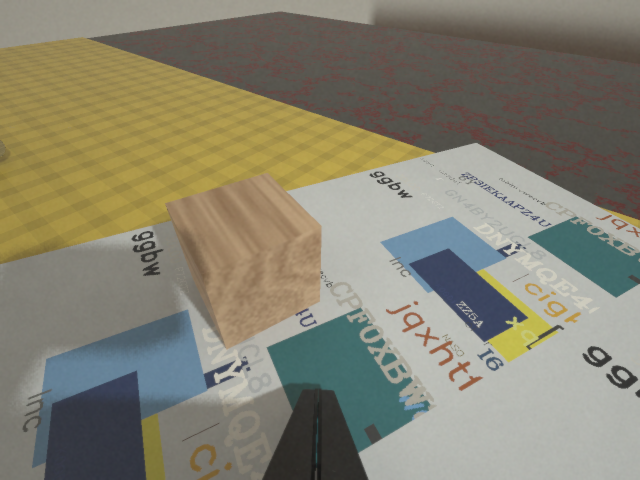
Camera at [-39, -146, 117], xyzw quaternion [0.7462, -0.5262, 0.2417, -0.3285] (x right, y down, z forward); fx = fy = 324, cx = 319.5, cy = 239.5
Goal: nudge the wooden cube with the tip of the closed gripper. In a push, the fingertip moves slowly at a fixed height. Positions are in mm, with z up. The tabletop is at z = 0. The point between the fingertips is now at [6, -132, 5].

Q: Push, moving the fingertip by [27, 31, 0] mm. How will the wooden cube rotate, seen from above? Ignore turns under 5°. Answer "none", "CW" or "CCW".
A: none

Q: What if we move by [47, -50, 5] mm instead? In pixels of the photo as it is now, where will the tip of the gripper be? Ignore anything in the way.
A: [477, 317]

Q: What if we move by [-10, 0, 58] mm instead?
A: [304, 318]
